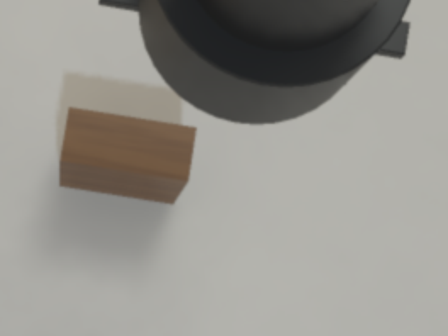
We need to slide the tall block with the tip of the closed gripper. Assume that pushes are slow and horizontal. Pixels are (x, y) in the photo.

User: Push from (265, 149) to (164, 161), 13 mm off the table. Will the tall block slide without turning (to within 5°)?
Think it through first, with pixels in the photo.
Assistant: In the photo, it goes mostly left.
The center of mass is at (124, 158). Projected to the push's height, it's at (121, 167).
The push's line passes through the center of mass.
Pushing left, through the center of mass, slides it with almost no turn.
Answer: Yes
